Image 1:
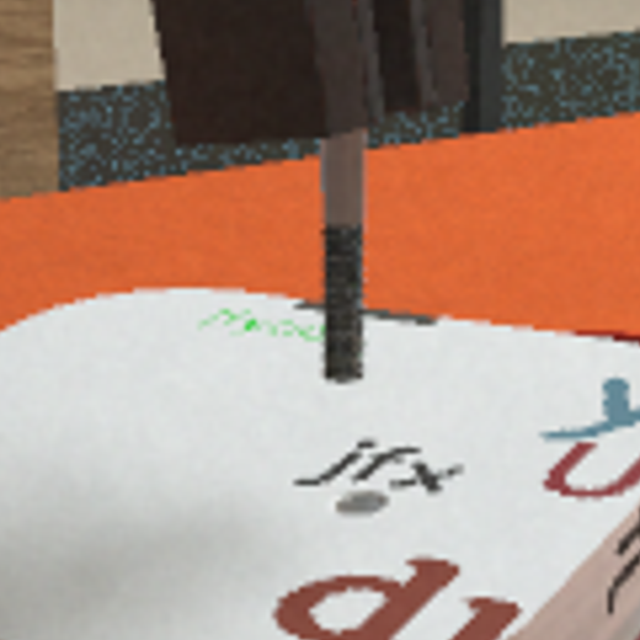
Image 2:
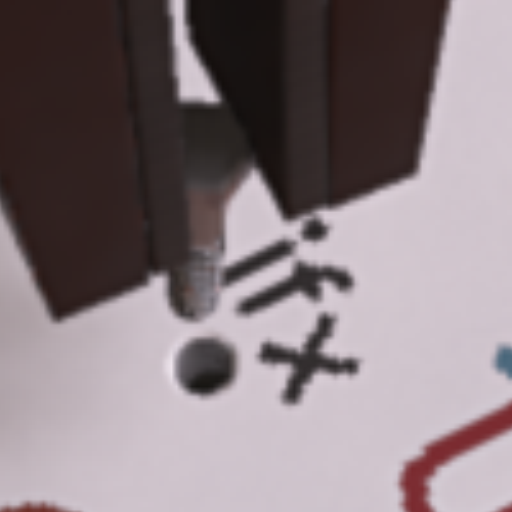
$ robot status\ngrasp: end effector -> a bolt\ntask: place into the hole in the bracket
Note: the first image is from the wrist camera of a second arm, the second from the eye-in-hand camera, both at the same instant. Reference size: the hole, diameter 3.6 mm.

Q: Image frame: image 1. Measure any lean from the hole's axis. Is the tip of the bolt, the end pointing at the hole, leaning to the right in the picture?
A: No
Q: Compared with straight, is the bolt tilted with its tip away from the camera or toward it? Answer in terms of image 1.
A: It's tilted with its tip toward the camera.
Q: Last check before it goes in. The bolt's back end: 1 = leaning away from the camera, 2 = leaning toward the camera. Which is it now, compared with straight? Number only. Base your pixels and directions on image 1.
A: 1
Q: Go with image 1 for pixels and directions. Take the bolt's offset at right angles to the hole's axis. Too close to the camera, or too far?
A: Too far.
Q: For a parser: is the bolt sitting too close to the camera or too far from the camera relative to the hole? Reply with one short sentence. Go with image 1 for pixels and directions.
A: It is too far from the camera.
